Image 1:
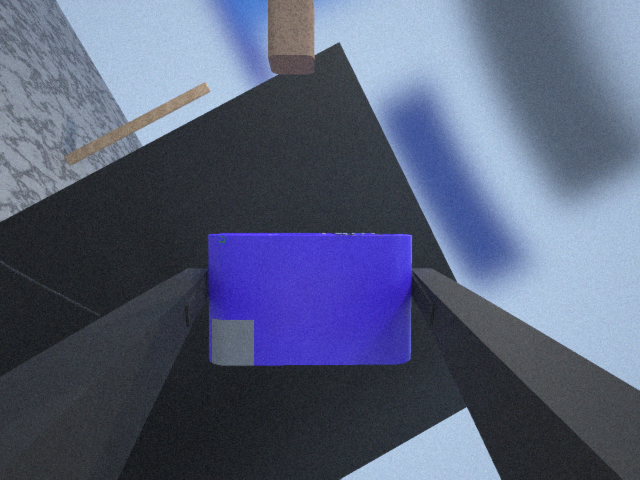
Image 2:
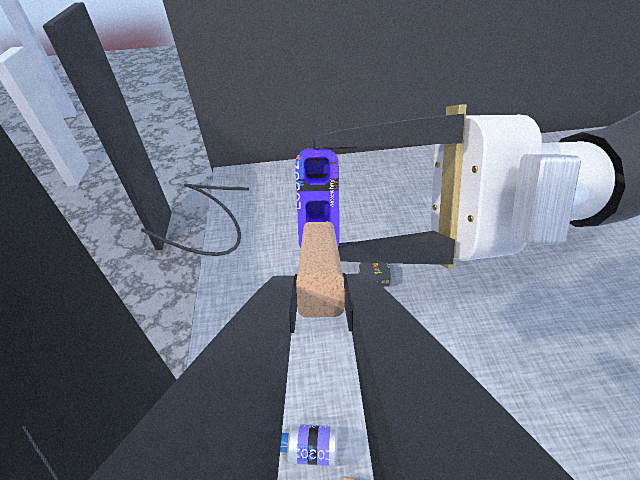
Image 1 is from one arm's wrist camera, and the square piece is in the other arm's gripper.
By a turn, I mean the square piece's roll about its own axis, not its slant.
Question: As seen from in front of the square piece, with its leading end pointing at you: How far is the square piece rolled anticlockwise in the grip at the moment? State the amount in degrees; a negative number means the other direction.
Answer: 0
